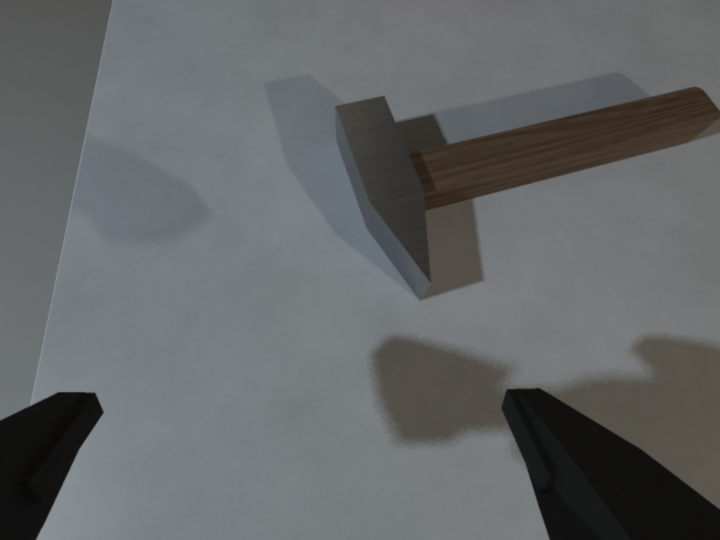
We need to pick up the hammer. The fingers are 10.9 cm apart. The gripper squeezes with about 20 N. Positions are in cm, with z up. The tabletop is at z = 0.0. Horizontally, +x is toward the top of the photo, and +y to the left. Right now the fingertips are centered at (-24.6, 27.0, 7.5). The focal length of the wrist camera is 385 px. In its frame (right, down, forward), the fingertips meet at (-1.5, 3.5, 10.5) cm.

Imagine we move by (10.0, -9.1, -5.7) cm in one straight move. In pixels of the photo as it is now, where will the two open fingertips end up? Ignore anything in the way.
(397, 195) and (607, 198)

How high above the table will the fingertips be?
1.8 cm

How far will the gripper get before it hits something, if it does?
About 12.7 cm
